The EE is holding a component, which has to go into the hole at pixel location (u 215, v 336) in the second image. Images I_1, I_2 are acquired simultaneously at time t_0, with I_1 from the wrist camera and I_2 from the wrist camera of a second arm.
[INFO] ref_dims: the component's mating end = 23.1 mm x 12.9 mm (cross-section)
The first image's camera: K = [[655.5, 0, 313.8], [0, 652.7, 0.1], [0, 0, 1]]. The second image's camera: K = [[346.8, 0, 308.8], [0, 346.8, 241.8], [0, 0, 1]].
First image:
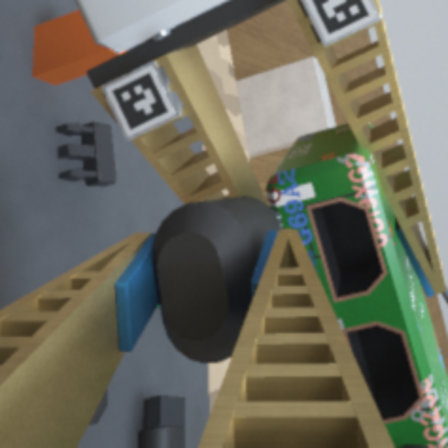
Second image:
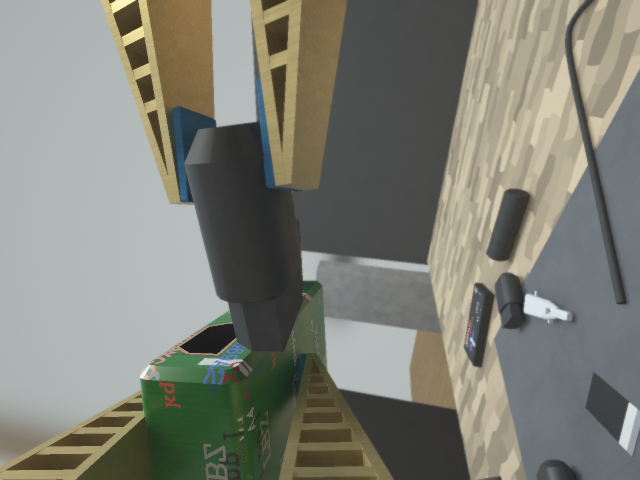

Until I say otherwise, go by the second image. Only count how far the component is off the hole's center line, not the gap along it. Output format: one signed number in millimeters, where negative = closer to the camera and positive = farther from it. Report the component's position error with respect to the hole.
-14.1
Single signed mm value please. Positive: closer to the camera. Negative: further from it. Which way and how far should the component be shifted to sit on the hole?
-14.1
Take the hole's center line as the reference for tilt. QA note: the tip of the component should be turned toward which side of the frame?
Left
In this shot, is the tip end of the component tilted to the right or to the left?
It's tilted to the right.
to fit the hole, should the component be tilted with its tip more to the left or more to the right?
left
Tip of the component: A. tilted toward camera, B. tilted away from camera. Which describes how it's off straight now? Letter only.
B
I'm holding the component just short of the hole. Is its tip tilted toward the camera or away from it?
Away from the camera.
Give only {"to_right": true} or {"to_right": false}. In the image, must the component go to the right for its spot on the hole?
{"to_right": false}
